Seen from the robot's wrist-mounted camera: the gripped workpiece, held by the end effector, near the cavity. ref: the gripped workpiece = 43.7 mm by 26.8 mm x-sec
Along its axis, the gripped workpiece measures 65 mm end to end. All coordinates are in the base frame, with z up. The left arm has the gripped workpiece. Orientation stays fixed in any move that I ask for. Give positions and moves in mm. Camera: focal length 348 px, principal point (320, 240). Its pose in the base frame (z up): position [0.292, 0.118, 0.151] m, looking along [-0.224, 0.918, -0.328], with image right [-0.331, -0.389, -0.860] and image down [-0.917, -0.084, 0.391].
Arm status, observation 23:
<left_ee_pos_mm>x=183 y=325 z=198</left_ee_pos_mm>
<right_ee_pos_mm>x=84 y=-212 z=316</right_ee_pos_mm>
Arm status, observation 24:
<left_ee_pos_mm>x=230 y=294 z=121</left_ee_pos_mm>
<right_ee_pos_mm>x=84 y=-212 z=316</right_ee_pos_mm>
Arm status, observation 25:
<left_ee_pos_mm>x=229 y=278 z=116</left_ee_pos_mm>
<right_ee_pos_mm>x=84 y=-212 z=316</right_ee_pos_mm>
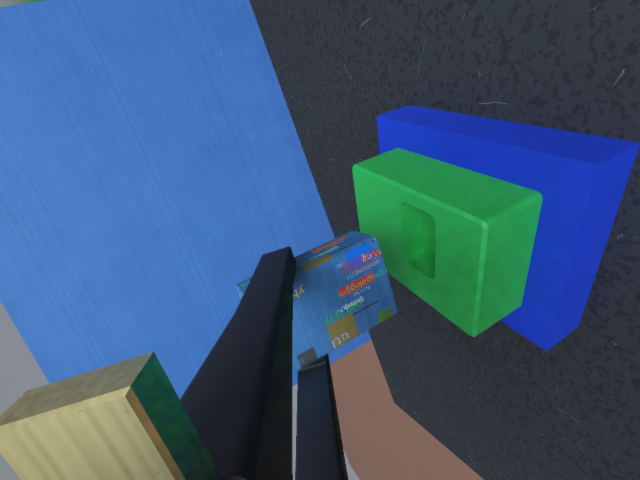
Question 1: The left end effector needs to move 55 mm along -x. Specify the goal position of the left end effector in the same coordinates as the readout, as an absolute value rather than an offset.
x=174 y=278 z=116
